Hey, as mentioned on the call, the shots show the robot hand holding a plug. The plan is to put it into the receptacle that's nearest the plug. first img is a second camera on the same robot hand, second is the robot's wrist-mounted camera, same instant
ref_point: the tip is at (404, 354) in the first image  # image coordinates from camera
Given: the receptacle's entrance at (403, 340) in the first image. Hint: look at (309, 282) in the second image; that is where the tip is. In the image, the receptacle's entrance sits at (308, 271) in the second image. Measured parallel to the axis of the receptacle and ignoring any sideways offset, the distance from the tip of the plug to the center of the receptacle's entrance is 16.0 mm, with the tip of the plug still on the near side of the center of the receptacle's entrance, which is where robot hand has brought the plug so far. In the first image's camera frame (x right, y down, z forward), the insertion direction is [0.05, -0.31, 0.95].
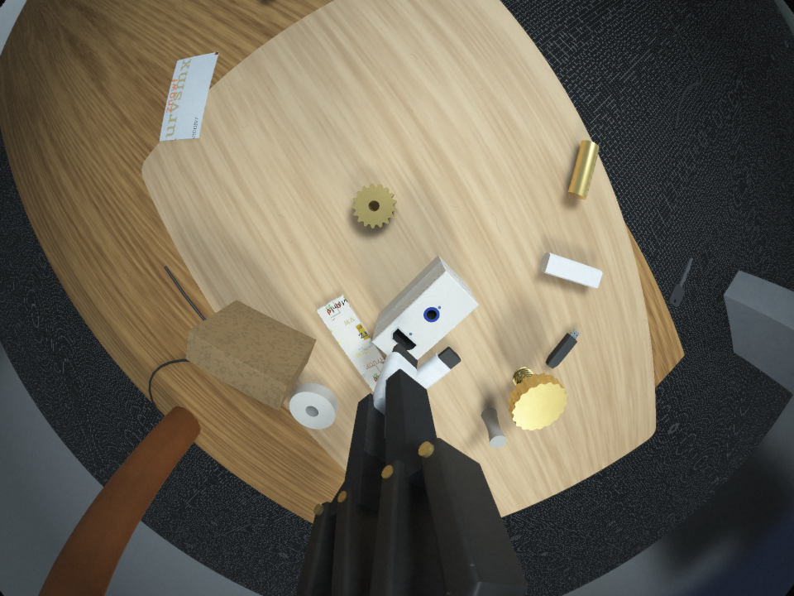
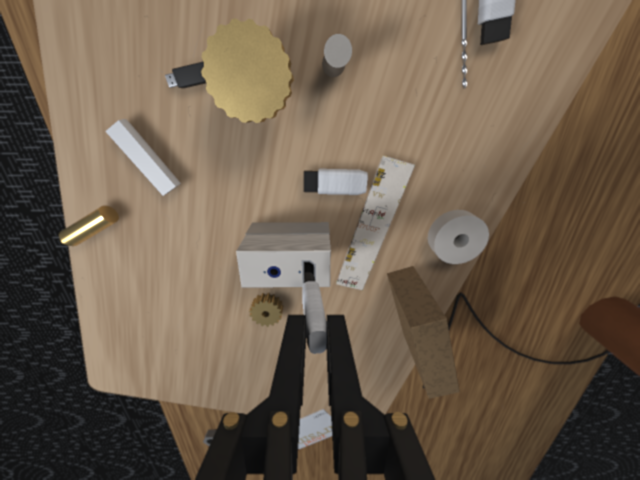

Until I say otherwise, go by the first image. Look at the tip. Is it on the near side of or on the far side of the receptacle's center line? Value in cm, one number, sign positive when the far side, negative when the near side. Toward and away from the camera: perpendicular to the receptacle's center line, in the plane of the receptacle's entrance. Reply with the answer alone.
0.16
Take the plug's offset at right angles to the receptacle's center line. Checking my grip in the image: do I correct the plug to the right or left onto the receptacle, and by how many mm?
Left, 1.0 mm
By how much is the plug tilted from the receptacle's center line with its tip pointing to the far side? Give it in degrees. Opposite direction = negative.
-3
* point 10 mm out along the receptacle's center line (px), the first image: (402, 347)
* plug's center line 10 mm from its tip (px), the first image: (401, 364)
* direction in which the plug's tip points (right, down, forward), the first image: [0.16, -0.35, 0.92]
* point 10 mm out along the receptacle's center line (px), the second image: (308, 279)
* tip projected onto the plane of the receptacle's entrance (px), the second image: (309, 269)
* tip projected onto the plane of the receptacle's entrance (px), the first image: (404, 343)
